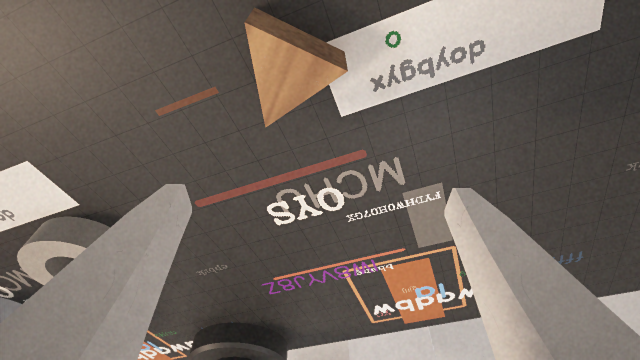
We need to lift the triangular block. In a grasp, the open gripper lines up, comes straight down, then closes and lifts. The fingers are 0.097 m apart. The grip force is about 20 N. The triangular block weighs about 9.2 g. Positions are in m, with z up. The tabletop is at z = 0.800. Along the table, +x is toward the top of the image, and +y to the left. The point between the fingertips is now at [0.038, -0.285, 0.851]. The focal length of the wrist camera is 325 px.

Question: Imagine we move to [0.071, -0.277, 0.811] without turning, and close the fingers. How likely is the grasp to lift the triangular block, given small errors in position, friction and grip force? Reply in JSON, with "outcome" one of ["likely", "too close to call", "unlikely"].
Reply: {"outcome": "likely"}

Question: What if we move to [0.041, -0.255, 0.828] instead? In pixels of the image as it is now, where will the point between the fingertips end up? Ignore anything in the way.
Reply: [247, 155]

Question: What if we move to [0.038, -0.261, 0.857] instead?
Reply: [252, 210]

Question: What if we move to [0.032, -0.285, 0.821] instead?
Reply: [319, 163]

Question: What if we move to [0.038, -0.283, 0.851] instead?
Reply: [313, 197]

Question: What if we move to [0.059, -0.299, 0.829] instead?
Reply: [354, 118]

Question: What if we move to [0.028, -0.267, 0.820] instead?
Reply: [281, 167]
